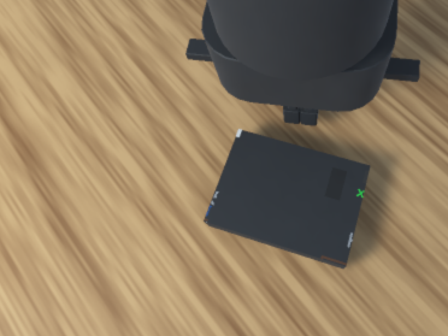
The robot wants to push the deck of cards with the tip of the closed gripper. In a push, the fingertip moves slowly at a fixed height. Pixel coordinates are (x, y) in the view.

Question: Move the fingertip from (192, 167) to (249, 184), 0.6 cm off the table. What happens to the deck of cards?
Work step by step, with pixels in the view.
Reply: In the view, it goes mostly right.
The center of mass is at (289, 196).
The push's line passes through the center of mass.
Pushing right, through the center of mass, slides it with almost no turn.
Answer: It slides along with almost no turn.
